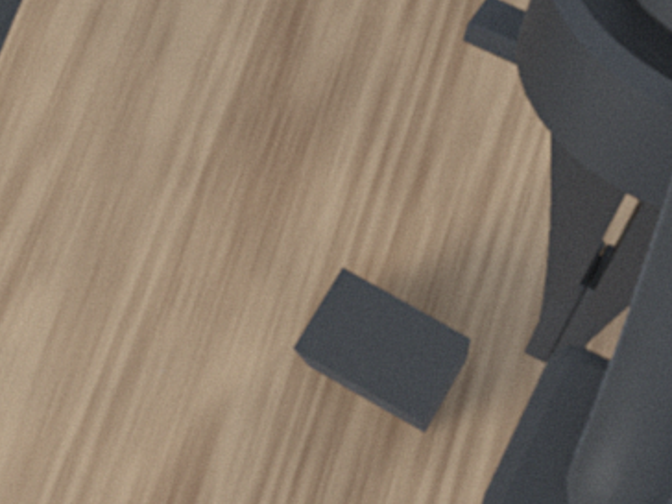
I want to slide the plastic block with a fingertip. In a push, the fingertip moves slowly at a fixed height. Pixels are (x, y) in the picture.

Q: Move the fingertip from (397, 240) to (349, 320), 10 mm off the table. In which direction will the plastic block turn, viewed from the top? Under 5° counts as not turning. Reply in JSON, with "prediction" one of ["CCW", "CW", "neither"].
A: {"prediction": "CCW"}
